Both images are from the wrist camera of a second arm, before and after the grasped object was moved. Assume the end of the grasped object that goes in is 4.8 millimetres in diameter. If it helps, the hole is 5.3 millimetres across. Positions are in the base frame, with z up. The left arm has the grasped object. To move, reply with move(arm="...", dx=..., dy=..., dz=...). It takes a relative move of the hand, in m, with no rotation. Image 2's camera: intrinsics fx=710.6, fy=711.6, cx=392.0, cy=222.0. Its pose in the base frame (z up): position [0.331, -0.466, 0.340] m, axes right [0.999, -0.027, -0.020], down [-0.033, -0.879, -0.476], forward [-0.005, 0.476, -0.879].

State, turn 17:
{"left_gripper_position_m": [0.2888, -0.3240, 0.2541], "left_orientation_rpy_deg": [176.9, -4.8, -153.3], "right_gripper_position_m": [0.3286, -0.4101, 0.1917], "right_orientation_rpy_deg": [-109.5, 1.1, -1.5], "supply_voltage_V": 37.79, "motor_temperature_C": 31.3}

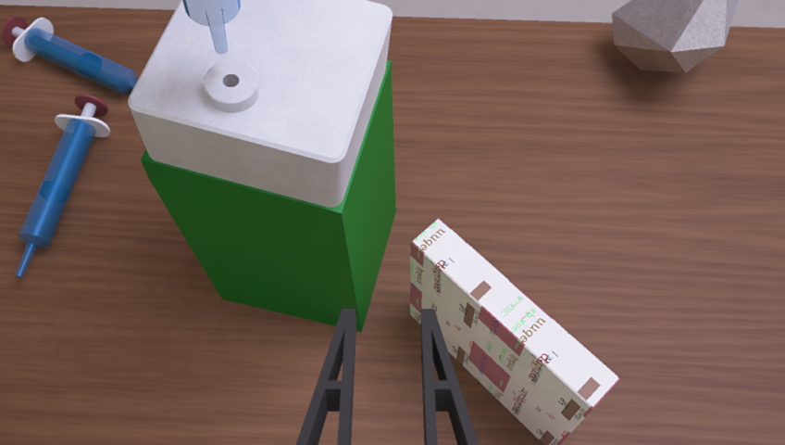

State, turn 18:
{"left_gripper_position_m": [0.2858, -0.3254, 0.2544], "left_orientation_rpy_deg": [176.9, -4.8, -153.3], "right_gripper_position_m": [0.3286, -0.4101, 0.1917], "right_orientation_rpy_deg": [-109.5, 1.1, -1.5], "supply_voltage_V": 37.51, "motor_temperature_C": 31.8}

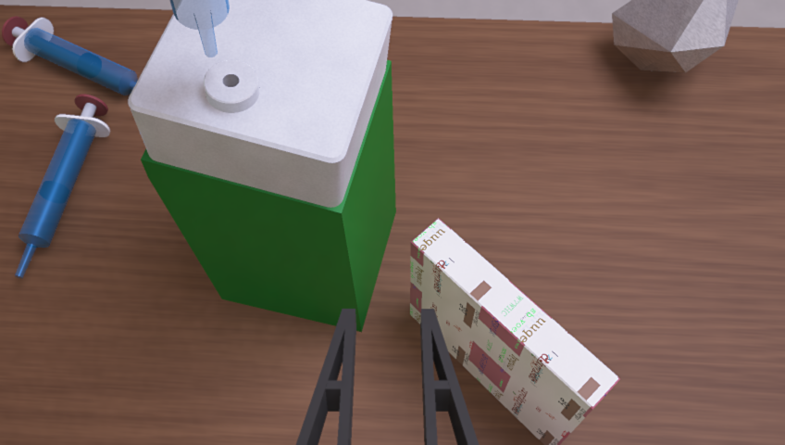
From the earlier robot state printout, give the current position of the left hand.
[0.2858, -0.3254, 0.2544]
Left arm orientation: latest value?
[176.9, -4.8, -153.3]
